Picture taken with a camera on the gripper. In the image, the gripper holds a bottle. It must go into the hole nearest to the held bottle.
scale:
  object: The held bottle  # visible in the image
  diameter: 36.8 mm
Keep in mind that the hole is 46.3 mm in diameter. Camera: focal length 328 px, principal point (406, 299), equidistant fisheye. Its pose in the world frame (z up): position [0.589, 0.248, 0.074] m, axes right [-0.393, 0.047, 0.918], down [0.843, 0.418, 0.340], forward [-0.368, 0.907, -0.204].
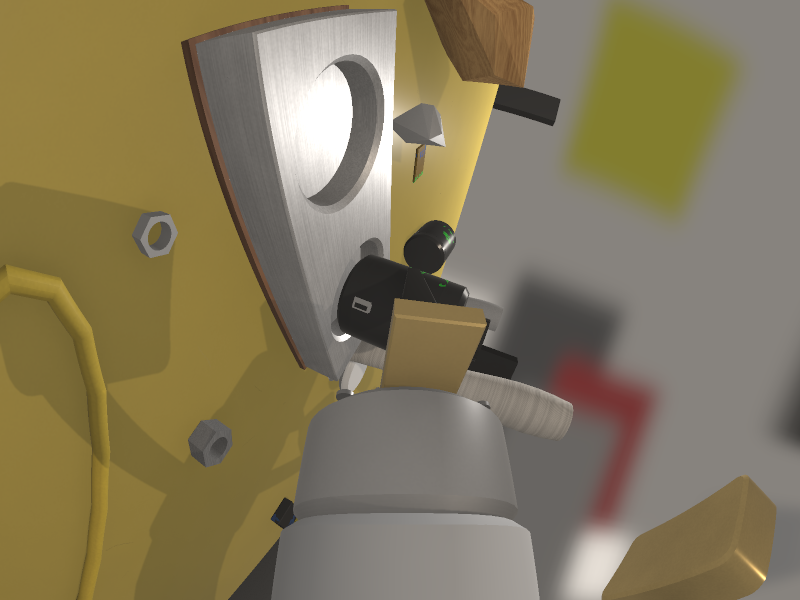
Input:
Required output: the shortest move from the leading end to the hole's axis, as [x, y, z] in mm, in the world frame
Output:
[-2.9, 3.3, 0.0]
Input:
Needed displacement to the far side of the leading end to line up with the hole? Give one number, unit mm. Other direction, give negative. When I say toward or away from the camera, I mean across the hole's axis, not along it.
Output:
4.1
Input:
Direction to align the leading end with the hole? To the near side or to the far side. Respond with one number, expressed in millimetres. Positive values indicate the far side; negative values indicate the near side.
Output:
4.1
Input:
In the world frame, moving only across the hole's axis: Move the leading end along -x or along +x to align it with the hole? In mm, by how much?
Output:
2.9 mm -x
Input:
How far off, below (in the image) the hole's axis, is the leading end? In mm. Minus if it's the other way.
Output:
1.5
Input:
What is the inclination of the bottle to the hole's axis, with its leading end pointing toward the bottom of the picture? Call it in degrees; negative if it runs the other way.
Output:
0
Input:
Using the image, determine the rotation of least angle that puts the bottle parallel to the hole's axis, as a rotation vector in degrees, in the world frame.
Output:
[0, 0, 0]
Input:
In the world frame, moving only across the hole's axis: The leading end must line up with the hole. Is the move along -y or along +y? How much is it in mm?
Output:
3.3 mm +y
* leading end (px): (356, 292)
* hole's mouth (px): (359, 290)
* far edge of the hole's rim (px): (373, 296)
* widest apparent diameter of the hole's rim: 101 px
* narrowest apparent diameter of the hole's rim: 35 px
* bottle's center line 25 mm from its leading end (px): (407, 312)
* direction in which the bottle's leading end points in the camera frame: [-0.92, -0.34, 0.21]
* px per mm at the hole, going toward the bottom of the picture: 2.2
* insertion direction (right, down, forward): [-0.92, -0.34, 0.20]
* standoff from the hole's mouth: 0.2 mm
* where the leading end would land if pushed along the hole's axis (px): (355, 292)
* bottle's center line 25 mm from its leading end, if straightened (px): (407, 312)
